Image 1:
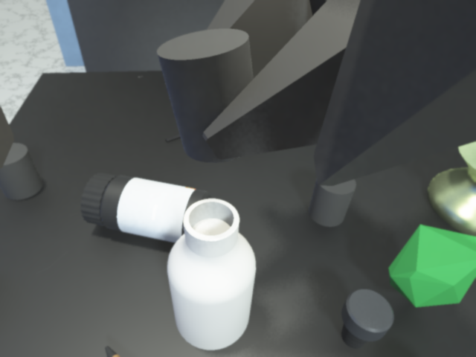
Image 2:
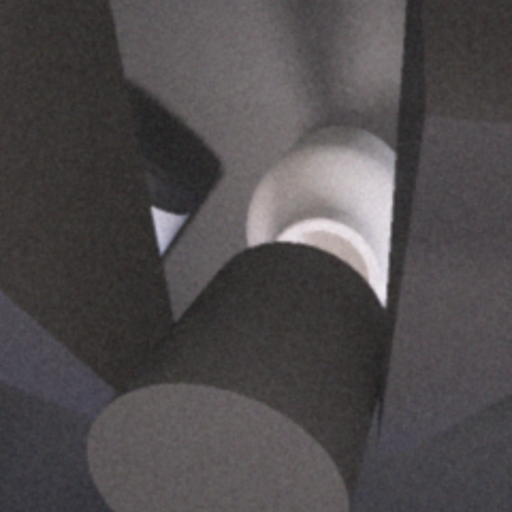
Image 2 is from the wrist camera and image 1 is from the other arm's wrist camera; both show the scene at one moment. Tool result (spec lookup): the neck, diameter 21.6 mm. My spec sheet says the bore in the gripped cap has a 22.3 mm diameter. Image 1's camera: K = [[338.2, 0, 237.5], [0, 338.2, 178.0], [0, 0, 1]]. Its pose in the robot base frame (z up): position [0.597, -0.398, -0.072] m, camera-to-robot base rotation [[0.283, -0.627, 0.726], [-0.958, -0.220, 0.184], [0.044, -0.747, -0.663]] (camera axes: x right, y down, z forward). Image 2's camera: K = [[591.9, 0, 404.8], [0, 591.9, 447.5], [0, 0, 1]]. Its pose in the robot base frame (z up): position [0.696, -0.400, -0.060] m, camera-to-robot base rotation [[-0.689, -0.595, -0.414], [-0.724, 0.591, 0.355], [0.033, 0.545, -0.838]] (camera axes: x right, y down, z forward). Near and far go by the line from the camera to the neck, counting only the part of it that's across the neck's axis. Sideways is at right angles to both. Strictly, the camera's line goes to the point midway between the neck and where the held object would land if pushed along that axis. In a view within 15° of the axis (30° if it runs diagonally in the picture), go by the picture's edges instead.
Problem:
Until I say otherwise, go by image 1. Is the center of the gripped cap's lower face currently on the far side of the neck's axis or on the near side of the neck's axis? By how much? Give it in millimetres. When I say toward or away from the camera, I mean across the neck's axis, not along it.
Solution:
far side, 1.6 mm

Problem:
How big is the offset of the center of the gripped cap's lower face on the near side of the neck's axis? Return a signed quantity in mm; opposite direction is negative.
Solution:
-1.6

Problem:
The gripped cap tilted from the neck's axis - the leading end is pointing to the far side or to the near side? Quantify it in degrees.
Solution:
near side, 4°

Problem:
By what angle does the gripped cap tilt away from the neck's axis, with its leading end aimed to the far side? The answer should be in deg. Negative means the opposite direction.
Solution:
-4

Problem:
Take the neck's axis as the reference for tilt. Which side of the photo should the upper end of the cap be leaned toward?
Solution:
The right.

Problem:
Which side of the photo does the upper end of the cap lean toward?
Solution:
The left.

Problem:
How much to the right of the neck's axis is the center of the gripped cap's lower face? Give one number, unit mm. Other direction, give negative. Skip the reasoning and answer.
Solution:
3.6

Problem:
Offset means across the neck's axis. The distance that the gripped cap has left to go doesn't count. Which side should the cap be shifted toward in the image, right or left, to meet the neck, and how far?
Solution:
Left, 3.6 mm

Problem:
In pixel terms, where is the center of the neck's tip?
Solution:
(211, 217)

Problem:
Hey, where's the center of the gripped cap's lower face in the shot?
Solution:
(221, 140)

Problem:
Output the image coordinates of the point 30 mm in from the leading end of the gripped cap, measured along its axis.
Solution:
(203, 46)

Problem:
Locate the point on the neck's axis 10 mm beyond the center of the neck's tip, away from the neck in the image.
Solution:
(211, 199)

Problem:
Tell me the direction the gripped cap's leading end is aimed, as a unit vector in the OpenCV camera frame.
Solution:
[0.13, 0.78, 0.61]

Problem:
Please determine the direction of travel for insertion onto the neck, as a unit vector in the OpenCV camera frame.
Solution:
[-0.04, 0.75, 0.66]

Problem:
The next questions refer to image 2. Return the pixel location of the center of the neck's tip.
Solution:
(322, 279)

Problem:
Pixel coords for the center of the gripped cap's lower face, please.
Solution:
(299, 331)

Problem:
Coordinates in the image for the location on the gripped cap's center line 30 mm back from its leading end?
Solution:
(222, 486)

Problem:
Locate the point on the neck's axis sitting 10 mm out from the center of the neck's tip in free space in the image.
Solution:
(317, 297)

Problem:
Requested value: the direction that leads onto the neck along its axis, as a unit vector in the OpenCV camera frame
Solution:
[-0.03, -0.54, 0.84]

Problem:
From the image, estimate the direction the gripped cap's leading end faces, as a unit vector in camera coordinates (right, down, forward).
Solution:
[0.11, -0.64, 0.76]

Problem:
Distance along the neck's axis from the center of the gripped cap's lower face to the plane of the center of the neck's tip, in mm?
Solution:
35.4 mm

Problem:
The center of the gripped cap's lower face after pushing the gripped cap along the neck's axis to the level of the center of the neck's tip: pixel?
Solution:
(321, 258)

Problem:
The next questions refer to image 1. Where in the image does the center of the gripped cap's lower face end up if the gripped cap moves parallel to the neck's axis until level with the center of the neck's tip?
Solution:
(220, 214)

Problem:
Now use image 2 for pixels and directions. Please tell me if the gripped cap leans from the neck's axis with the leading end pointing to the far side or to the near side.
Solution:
near side

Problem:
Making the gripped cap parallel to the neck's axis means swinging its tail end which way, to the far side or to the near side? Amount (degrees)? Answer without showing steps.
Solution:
near side, 10°

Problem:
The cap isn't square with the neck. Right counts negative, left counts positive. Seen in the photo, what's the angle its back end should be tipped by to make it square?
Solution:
-5°
